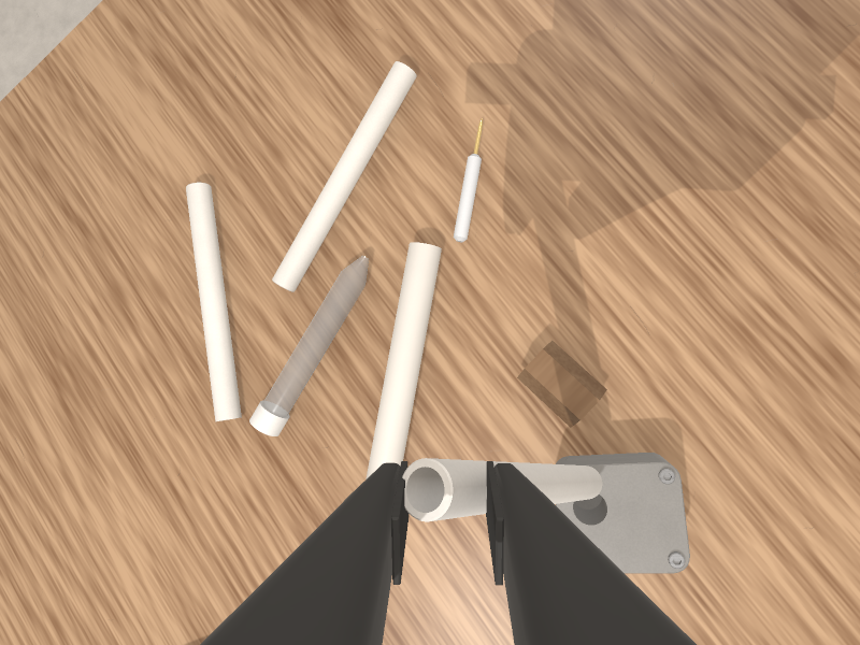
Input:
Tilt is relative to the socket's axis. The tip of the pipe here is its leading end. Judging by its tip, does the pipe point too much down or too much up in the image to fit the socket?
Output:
down
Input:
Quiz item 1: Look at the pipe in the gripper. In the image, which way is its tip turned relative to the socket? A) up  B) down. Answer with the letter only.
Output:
B
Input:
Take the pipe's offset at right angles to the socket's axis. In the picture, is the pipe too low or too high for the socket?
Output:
It's too high in the picture.
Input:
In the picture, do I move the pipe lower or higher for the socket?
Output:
Move it lower in the picture.
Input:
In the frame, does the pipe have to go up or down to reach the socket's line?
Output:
It has to go down in the frame.
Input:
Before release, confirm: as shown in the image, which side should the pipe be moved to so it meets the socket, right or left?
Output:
Right
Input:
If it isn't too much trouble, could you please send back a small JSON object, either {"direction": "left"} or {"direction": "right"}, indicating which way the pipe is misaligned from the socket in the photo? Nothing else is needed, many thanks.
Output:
{"direction": "left"}
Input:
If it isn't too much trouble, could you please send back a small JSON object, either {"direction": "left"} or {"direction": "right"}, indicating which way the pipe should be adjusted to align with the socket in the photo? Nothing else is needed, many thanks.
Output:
{"direction": "right"}
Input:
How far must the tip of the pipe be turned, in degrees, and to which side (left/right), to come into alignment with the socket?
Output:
17 degrees, left
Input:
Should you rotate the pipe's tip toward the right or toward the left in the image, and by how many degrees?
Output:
Toward the left, 17°
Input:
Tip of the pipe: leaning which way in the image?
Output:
Right
